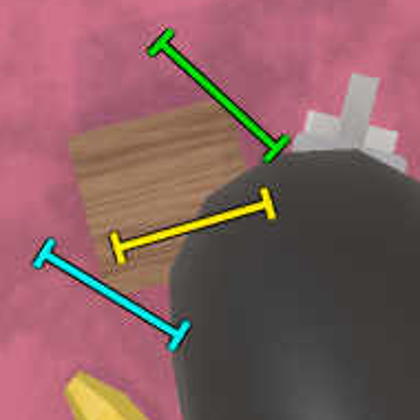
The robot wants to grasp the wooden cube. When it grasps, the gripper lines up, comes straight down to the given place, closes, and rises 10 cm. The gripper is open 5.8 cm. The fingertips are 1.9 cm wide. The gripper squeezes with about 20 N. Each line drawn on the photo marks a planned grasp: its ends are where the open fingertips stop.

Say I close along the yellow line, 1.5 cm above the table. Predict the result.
A finger hits the wooden cube on the way in.
